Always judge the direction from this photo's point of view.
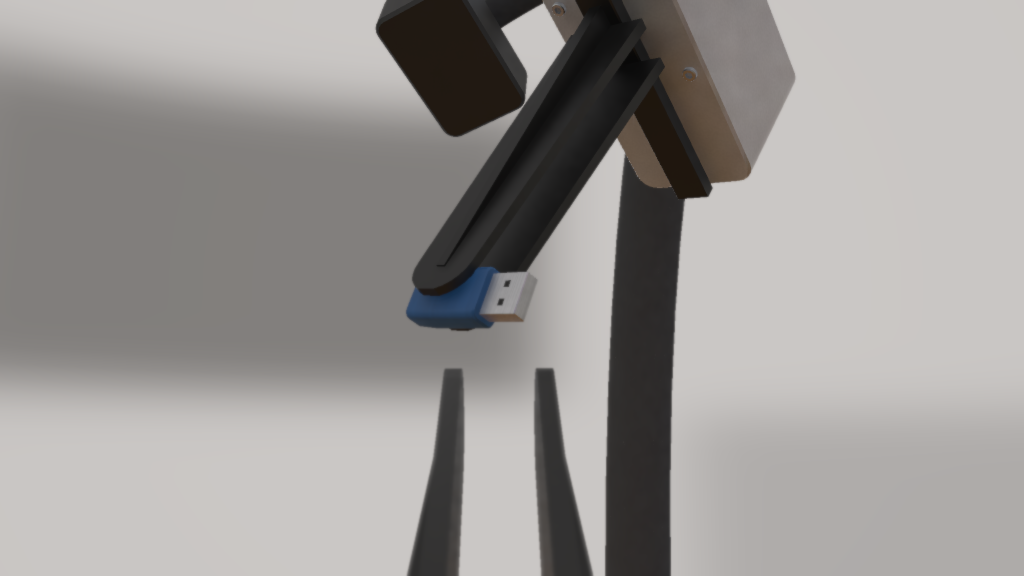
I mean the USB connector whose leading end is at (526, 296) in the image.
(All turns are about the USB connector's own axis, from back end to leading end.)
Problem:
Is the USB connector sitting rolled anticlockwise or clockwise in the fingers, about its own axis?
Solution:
anticlockwise

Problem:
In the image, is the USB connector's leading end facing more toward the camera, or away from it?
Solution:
toward
